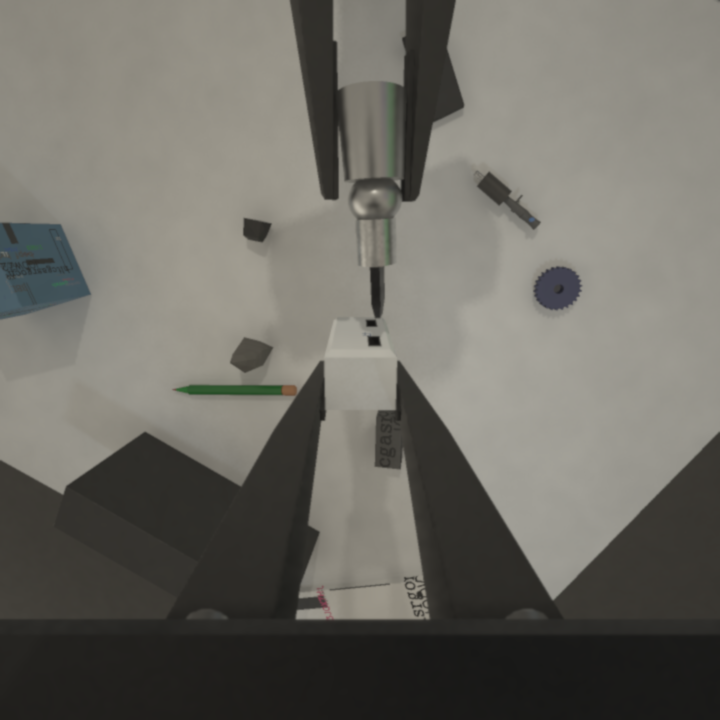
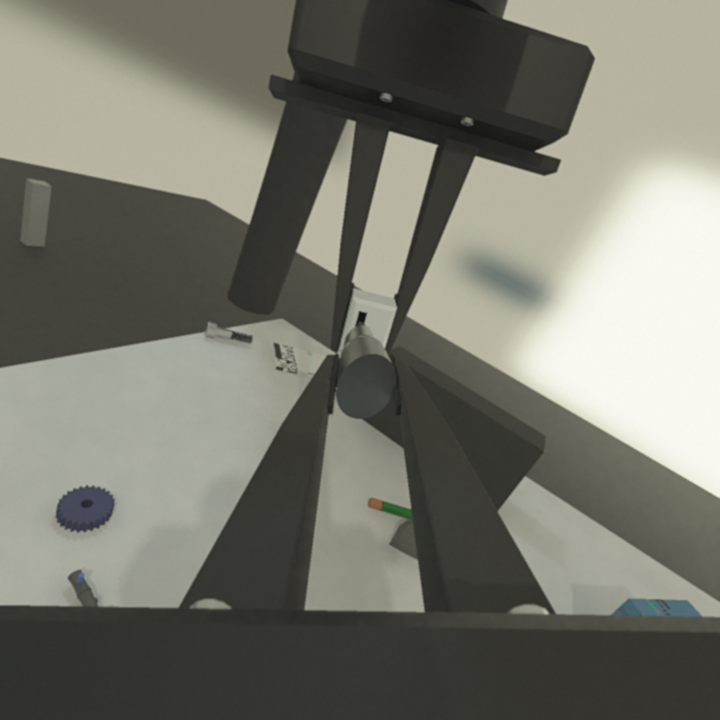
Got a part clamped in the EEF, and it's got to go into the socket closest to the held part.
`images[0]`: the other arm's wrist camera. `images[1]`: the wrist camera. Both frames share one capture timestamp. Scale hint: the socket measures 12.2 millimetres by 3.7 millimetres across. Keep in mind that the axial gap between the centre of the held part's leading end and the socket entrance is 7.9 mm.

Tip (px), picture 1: (378, 315)
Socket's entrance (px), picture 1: (374, 341)
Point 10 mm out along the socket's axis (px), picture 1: (374, 309)
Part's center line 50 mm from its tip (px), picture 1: (372, 135)
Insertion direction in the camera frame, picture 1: [0.00, 0.95, 0.31]
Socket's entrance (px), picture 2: (359, 324)
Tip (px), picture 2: (356, 330)
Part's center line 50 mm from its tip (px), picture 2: (363, 375)
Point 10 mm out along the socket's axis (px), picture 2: (359, 331)
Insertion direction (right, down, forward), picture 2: [0.01, -0.41, 0.91]
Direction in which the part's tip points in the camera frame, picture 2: [-0.05, -0.38, 0.93]
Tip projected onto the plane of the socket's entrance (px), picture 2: (356, 325)
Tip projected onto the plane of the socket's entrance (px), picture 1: (378, 340)
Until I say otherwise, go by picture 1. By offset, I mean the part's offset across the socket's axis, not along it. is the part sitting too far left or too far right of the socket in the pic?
too far right
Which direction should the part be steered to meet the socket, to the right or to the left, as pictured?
It should be steered to the left.
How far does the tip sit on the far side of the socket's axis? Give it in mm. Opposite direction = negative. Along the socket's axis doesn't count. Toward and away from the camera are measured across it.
1
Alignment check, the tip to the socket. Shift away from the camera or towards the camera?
Towards
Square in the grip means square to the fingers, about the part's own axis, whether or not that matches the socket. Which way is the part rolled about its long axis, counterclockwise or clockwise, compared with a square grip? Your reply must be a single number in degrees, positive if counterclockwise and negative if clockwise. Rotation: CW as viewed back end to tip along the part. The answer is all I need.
-24
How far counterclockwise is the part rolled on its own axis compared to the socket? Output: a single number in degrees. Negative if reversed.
-10
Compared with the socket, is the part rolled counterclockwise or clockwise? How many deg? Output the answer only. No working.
Clockwise, 10°
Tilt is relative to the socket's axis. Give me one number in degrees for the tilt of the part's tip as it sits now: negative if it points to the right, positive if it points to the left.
-3°
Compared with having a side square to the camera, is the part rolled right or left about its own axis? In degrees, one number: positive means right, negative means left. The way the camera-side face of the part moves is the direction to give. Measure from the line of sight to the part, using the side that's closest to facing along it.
-8
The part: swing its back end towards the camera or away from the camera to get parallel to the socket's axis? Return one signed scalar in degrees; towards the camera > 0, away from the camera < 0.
-3
